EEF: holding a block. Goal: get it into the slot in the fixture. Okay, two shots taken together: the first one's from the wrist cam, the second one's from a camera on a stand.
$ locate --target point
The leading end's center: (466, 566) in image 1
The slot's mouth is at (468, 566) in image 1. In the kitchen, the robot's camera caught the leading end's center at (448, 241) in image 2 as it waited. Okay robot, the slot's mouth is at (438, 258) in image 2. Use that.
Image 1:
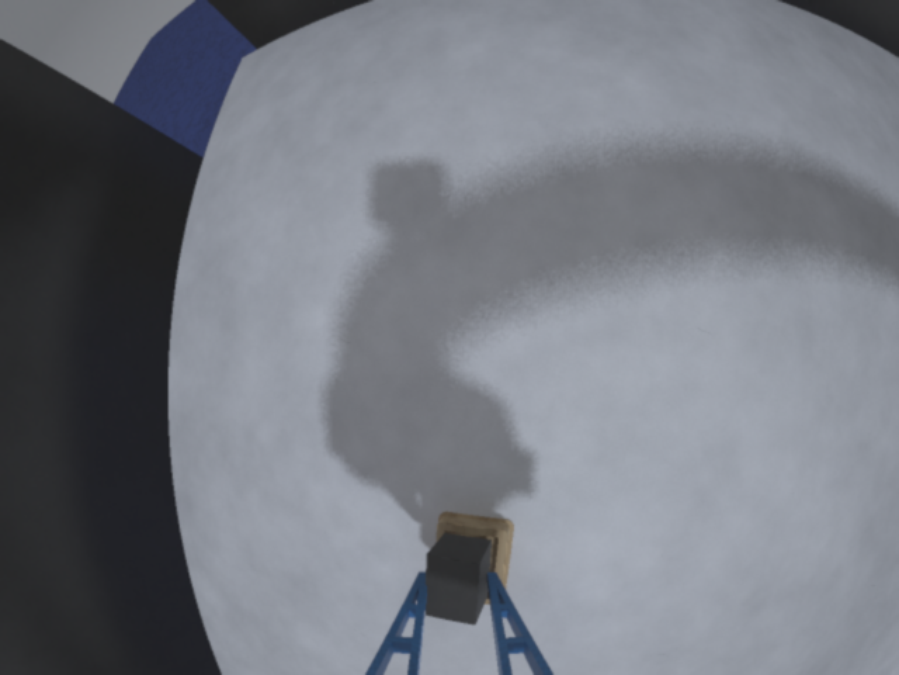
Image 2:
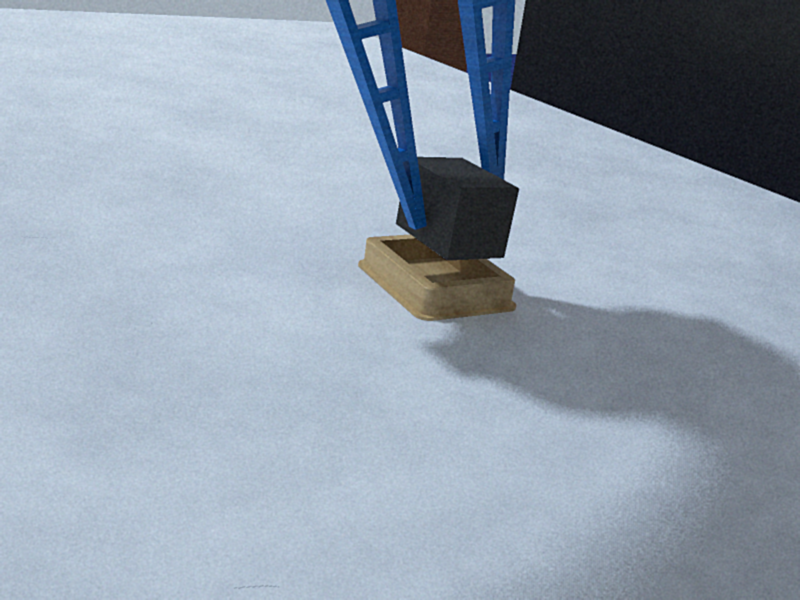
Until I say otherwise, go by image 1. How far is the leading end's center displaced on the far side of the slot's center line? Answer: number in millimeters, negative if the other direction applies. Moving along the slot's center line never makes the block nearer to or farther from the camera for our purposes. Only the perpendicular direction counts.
-5

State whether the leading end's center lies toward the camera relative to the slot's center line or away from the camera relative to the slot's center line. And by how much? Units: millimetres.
toward, 5 mm
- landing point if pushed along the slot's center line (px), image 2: (445, 263)
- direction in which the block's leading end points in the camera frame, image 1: [0.30, 0.11, 0.95]

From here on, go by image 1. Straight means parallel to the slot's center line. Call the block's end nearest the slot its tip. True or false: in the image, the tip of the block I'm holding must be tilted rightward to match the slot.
False

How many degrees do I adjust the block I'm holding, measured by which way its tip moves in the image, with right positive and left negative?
-3°
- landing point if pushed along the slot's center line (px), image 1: (469, 558)
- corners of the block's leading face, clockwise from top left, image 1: (444, 532), (492, 539), (487, 597), (442, 589)
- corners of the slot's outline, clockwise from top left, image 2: (379, 240), (444, 236), (501, 276), (432, 282)
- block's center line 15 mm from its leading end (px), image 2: (456, 200)
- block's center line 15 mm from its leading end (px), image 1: (457, 580)
